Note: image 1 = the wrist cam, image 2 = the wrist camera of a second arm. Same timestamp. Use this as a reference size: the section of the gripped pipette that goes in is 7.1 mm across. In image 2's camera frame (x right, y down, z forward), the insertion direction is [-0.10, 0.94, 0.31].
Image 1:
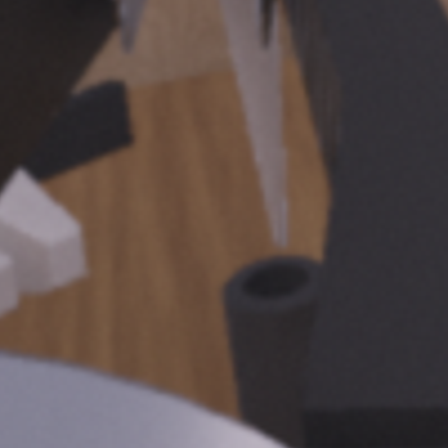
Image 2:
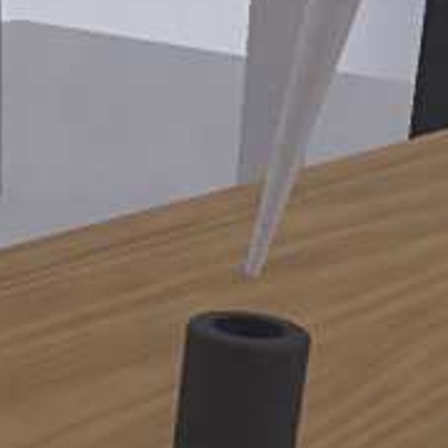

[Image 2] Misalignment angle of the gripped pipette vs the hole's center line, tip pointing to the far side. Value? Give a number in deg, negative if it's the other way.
-14.0

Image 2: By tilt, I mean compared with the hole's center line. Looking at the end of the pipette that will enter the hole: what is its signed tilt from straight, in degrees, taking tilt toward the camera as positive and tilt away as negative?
14.0°

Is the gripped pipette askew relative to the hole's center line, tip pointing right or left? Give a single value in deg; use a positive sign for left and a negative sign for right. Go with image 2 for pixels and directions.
9.6

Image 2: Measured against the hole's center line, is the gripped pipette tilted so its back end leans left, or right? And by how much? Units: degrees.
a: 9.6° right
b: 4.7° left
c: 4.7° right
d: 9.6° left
a
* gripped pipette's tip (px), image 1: x=281, y=243
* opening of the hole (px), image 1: x=275, y=281
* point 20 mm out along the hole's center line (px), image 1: x=254, y=127
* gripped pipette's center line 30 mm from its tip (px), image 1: x=254, y=43
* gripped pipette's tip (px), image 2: x=251, y=275
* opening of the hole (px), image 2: x=249, y=327
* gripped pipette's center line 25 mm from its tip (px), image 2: x=321, y=44
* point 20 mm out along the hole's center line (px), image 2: x=273, y=137
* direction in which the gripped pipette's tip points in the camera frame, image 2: [-0.29, 0.95, 0.09]
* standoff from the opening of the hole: 5.2 mm
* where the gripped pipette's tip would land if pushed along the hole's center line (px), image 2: x=245, y=323
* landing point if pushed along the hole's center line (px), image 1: x=287, y=283
